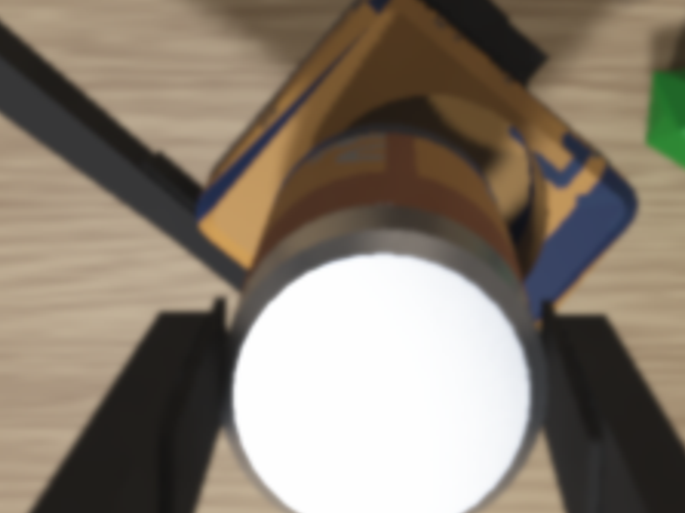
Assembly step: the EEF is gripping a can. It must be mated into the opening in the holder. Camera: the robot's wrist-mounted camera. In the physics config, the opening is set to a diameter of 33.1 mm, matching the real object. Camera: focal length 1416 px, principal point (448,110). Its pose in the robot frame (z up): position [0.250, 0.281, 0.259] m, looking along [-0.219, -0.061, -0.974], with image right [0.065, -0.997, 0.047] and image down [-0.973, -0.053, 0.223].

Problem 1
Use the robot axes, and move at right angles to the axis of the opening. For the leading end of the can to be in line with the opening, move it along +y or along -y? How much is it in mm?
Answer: -y, 6 mm
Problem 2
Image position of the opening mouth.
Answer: (428,214)
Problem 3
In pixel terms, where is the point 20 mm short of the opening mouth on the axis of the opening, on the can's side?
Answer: (439,254)
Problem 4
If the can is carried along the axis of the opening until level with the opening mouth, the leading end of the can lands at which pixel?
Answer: (384,226)
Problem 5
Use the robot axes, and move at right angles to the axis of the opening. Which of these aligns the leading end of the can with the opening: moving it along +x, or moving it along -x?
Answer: +x
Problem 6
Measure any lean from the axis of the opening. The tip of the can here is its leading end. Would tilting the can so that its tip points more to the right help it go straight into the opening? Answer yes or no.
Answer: no
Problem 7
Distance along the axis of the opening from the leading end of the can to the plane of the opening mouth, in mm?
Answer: Can't tell exactly from nearly end-on: roughly 0 to 12 mm. A look from the side would settle it.
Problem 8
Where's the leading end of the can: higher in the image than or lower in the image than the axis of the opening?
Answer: Lower
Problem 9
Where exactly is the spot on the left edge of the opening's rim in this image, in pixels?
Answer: (307,216)
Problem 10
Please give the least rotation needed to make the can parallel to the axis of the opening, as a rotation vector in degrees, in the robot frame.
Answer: [2, 0, 0]
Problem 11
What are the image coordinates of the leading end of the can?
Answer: (385,236)
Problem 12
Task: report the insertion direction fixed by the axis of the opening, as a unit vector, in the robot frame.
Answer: [-0.05, 0.03, -1.00]
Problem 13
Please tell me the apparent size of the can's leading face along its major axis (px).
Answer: 204 px
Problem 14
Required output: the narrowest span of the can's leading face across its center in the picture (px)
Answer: 196 px
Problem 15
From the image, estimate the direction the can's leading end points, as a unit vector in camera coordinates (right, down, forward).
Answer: [-0.04, -0.17, 0.98]
